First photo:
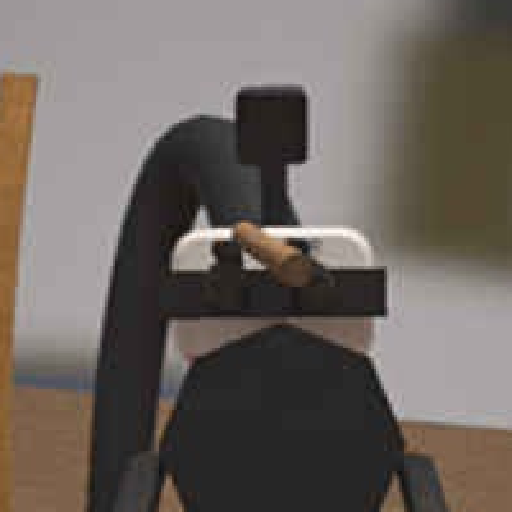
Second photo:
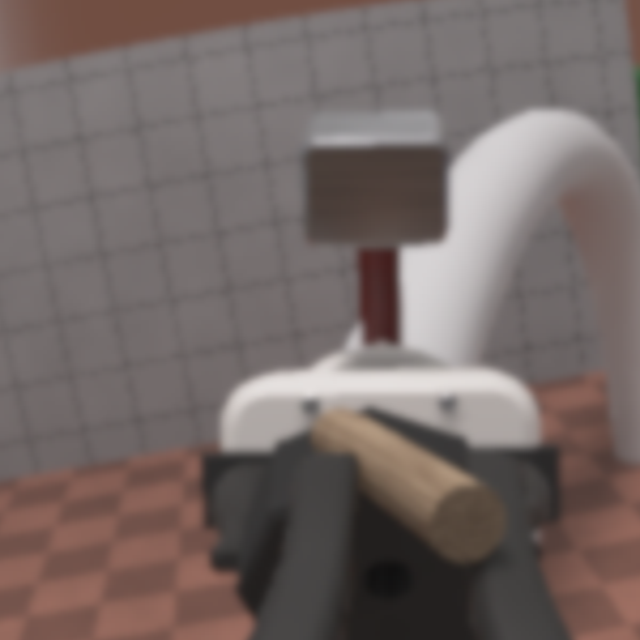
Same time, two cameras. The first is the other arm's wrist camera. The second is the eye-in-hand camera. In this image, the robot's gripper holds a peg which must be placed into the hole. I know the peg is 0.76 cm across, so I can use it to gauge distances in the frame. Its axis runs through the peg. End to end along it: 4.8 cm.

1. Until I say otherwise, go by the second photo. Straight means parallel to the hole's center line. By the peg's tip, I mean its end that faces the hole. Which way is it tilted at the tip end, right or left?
left
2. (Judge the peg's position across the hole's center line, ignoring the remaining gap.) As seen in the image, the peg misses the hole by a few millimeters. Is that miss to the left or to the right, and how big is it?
To the left, 7 mm
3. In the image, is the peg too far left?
Yes
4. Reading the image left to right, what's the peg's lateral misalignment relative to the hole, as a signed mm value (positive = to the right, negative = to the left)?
-7 mm
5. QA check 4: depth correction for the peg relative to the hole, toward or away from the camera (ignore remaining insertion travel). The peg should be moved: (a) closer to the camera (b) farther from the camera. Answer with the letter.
b
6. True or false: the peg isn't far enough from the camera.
True
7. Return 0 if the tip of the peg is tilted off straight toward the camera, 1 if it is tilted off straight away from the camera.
1
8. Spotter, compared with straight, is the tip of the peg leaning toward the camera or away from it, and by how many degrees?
Away from the camera, 22°
